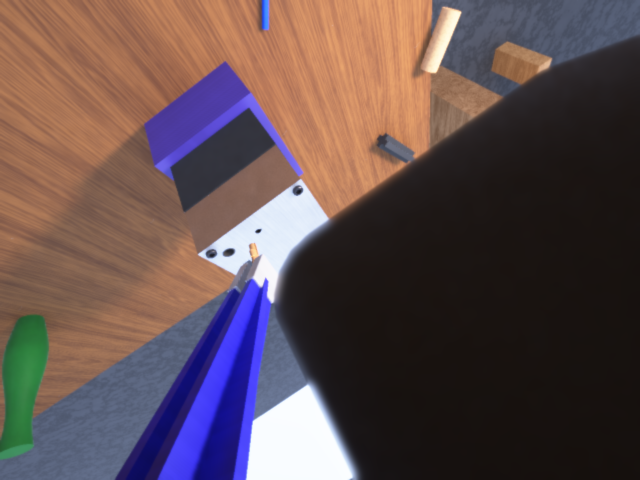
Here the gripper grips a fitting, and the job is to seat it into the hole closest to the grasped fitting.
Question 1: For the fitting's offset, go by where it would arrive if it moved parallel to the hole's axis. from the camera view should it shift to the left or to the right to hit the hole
to the right

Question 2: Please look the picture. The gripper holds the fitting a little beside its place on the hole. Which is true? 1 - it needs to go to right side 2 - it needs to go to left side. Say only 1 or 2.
1

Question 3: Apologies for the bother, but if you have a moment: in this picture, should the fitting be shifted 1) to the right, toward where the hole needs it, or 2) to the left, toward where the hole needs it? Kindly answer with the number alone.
1

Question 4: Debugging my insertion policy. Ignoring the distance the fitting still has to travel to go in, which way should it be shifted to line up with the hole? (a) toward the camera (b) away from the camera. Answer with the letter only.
b

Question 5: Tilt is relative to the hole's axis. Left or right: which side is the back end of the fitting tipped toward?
Left
